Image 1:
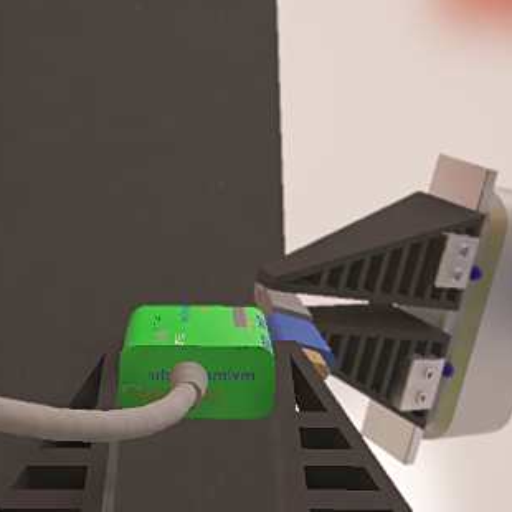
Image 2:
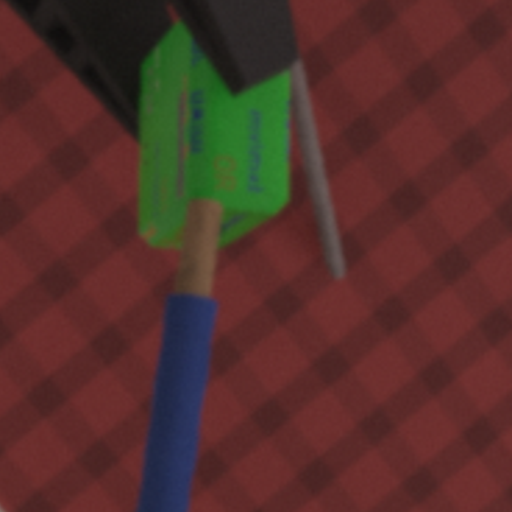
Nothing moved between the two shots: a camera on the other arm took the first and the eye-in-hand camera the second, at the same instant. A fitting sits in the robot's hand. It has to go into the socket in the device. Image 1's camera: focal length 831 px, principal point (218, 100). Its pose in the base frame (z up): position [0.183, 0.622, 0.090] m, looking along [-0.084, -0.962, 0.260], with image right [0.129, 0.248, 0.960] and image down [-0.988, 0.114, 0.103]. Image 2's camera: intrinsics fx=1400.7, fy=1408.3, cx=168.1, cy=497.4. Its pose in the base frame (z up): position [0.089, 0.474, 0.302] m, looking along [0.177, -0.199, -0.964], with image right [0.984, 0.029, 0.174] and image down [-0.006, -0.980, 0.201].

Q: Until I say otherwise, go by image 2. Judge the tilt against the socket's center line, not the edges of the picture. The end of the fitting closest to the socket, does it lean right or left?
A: It leans right.
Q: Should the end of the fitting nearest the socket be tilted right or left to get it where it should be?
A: left
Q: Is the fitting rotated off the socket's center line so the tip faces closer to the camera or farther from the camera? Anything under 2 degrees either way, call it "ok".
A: farther
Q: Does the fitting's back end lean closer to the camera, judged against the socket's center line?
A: yes
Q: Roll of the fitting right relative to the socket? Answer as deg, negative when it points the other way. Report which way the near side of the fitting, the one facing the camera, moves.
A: -15
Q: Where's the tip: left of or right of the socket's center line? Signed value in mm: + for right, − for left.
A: 0
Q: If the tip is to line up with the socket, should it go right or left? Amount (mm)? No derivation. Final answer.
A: 0 mm
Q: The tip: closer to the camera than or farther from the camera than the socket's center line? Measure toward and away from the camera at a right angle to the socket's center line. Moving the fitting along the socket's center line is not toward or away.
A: closer
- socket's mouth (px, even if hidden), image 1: (190, 334)
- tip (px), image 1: (312, 370)
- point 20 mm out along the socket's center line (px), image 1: (191, 303)
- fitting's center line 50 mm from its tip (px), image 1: (286, 321)
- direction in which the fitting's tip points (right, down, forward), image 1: [0.02, -0.07, -1.00]
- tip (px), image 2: (204, 207)
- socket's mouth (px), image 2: (206, 233)
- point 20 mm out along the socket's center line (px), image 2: (203, 396)
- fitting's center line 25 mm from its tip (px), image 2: (170, 444)
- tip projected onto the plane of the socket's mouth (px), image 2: (205, 177)
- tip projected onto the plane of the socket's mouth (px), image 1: (314, 376)
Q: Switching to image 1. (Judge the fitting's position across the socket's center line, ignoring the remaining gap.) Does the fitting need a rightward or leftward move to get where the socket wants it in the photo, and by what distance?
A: Leftward, 22 mm
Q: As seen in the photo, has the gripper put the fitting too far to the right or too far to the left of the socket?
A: It has put it too far to the right.
